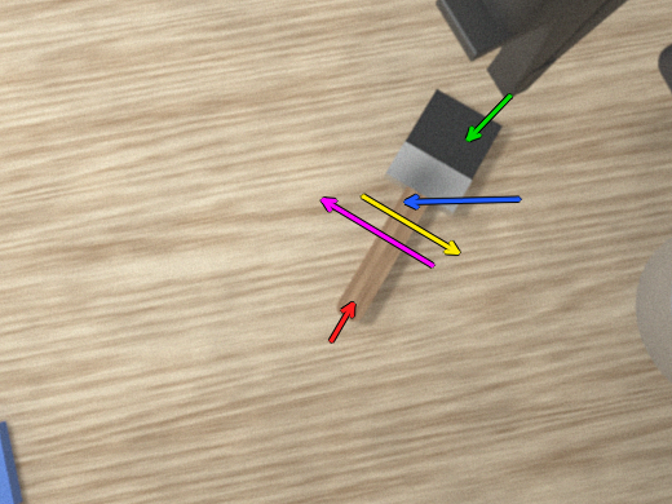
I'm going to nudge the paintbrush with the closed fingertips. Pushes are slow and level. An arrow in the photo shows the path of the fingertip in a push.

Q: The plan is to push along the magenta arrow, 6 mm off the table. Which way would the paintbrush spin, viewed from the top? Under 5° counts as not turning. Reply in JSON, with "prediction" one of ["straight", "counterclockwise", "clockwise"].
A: {"prediction": "clockwise"}

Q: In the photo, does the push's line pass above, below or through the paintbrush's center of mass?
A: Below it

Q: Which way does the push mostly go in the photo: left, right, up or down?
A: left

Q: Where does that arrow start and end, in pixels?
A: From (432, 265) to (323, 200)
